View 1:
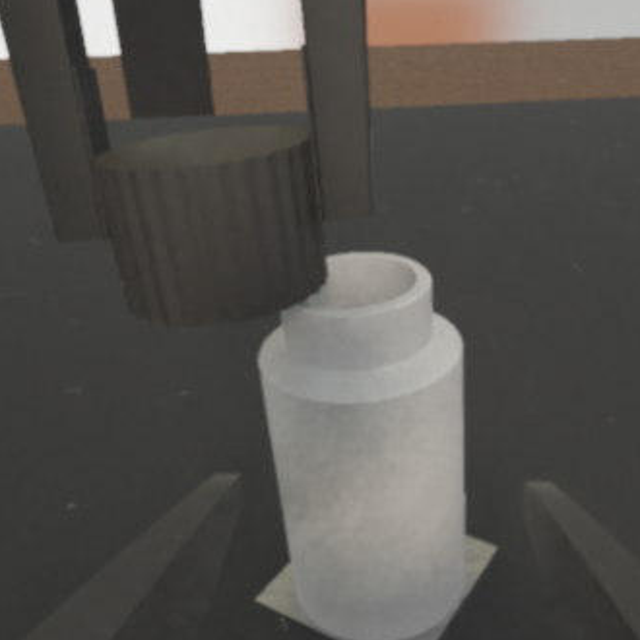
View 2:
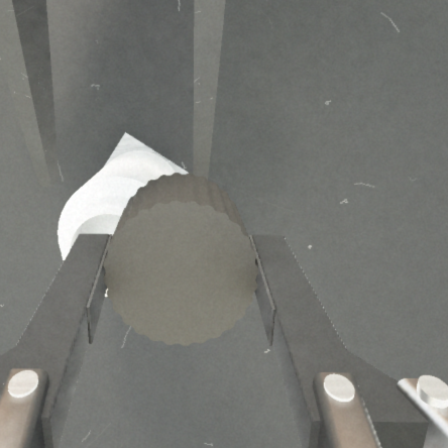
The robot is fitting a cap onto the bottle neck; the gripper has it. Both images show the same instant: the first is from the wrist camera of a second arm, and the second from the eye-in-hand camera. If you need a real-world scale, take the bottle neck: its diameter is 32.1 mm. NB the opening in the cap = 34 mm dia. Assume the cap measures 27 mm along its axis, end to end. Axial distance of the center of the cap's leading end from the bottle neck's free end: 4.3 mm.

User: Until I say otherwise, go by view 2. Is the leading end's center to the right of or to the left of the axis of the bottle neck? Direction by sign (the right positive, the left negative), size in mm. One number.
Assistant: 20.7
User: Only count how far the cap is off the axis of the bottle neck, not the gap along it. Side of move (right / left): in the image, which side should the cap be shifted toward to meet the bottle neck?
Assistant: Left
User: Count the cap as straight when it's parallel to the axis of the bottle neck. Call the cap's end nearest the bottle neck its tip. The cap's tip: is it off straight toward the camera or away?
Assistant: Toward, by 3°.
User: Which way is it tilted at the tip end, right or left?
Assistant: left
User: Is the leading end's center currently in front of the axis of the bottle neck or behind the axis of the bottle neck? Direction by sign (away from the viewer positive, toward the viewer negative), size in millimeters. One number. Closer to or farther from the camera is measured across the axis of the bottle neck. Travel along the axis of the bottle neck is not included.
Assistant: -15.2
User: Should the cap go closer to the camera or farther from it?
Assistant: Farther
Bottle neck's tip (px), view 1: (354, 280)
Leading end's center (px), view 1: (229, 286)
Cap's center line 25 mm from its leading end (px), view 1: (206, 158)
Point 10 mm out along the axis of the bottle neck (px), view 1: (350, 235)
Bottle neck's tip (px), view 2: (108, 252)
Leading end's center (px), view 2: (180, 231)
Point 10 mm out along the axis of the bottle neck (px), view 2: (102, 264)
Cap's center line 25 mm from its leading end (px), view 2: (180, 270)
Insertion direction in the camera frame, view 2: [0.03, -0.09, 1.00]
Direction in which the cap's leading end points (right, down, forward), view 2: [0.02, -0.15, 0.99]
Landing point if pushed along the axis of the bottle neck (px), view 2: (180, 227)
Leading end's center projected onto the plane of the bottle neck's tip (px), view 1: (232, 305)
